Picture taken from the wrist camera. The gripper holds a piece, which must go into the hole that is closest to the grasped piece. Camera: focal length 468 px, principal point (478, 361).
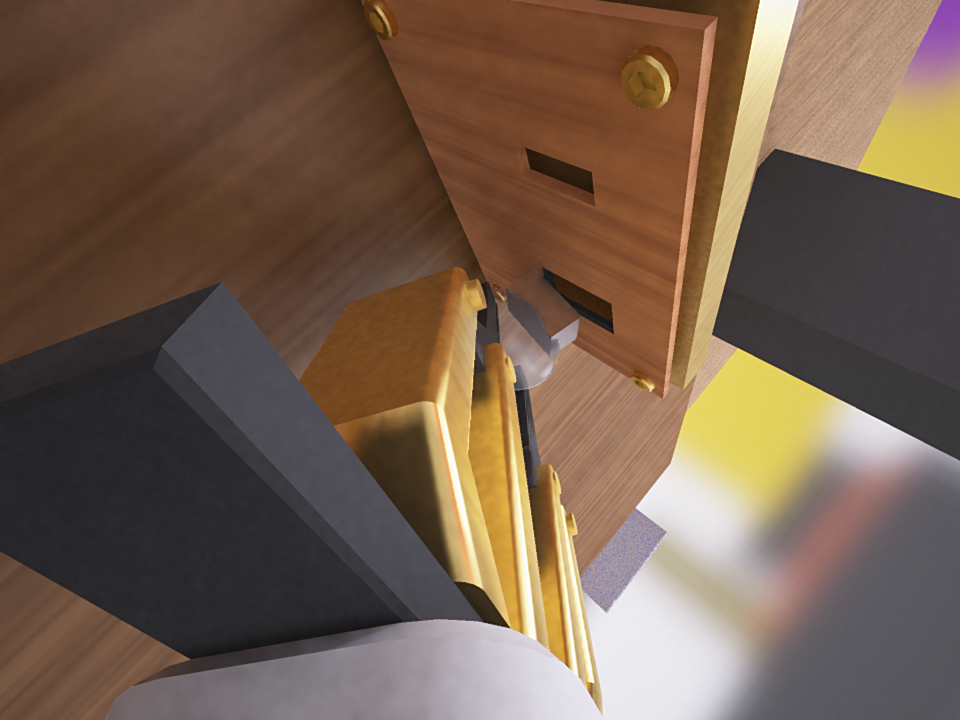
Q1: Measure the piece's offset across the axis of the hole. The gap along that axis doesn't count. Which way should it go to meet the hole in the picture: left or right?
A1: Right

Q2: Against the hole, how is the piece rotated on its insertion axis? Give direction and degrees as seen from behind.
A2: Clockwise 10°

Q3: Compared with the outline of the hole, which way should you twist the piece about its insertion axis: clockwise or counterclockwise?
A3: Twist it counterclockwise.

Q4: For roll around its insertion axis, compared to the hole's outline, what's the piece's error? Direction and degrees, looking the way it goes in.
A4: Clockwise 10°

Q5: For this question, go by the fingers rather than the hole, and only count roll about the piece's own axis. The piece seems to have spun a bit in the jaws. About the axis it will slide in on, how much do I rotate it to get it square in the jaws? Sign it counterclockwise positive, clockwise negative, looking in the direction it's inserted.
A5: 30°

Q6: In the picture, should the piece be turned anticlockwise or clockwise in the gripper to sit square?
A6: anticlockwise

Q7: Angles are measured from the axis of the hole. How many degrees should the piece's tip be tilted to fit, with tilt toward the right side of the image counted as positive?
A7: -13°

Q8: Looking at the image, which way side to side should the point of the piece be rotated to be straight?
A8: Left

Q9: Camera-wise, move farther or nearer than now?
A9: Nearer

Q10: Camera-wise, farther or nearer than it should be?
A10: Farther

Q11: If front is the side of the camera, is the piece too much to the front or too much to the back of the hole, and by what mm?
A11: Too much to the back, 3.5 mm.
